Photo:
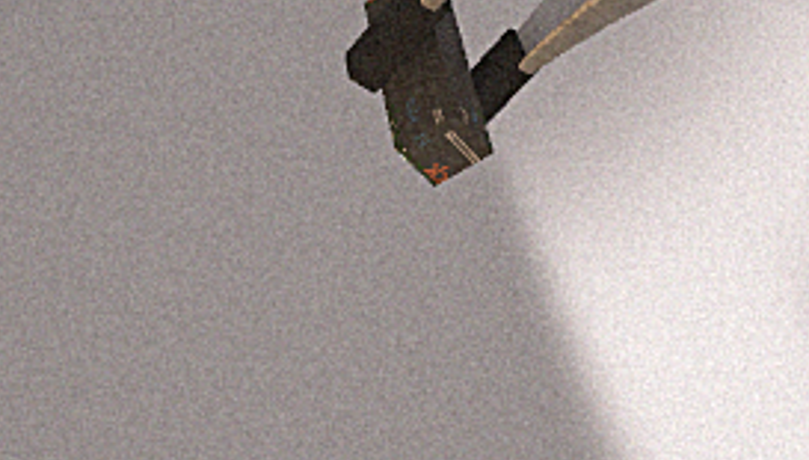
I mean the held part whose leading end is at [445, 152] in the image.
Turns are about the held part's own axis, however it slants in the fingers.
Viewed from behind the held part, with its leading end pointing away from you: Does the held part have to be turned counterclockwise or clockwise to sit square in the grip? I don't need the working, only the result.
clockwise
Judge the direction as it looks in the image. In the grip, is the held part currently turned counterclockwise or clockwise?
clockwise
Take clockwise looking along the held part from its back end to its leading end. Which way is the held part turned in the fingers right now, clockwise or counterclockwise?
counterclockwise
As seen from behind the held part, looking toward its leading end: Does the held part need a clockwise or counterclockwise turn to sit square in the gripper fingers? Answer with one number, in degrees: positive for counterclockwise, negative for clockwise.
-17
